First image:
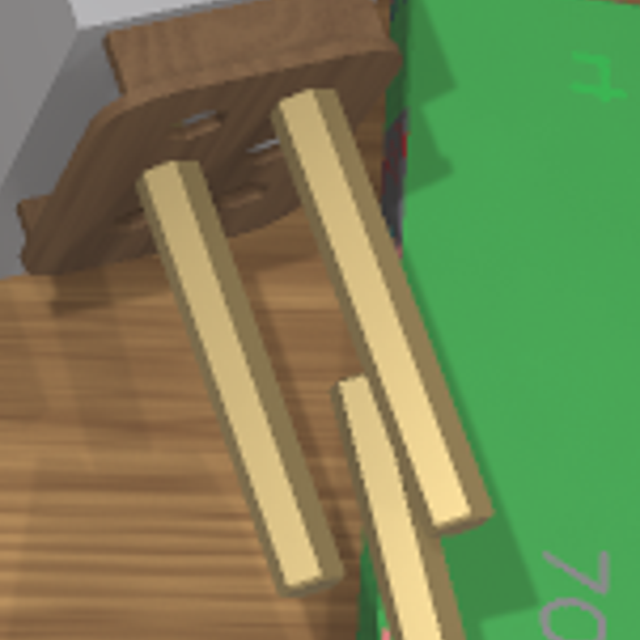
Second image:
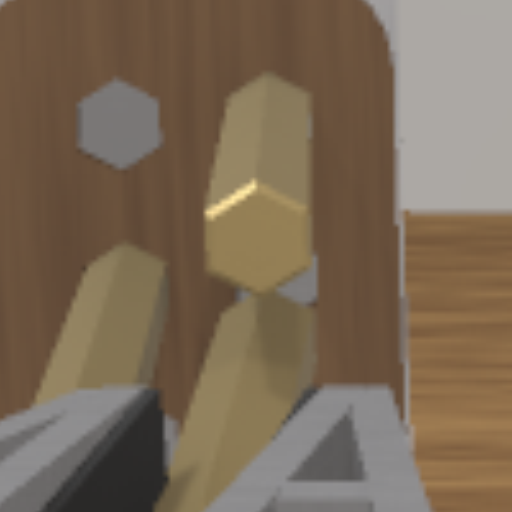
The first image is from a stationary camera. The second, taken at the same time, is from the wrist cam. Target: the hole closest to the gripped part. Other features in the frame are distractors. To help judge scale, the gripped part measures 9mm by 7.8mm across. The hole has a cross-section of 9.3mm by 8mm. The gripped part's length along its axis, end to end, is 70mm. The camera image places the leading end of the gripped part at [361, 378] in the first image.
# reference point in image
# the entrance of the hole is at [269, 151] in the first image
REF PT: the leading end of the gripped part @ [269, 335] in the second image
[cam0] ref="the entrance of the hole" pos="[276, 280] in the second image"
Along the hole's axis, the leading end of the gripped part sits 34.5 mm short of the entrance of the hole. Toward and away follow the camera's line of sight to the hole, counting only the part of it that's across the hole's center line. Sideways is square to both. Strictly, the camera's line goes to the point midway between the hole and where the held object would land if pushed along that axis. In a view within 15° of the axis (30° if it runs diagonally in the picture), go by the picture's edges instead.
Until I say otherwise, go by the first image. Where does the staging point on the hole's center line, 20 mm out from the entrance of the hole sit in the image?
[319, 285]

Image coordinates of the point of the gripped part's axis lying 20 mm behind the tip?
[399, 527]

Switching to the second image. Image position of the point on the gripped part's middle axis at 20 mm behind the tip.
[247, 415]

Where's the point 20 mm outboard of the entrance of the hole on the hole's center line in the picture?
[274, 328]

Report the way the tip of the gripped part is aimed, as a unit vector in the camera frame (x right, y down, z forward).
[-0.12, -0.33, 0.93]

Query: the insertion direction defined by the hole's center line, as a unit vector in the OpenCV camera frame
[-0.20, -0.26, 0.94]

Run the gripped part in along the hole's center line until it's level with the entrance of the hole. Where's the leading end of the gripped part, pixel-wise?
[274, 251]

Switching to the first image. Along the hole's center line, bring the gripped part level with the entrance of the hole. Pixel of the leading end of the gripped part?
[275, 142]

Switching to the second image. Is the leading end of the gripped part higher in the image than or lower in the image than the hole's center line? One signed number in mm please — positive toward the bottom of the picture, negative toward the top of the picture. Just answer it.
-2.9

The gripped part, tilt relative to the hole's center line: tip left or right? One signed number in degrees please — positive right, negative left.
4

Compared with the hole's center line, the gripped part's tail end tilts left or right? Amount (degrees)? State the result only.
4° left

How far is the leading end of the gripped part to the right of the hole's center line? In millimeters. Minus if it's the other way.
-0.1

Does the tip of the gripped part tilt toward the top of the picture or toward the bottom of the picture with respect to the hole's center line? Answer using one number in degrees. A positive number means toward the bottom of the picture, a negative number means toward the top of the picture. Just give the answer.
-4

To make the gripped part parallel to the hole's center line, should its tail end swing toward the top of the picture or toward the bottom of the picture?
up

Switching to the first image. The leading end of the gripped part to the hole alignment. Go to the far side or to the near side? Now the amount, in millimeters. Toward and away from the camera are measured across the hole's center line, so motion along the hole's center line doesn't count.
2.7 mm to the far side

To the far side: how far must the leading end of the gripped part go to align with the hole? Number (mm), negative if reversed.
2.7
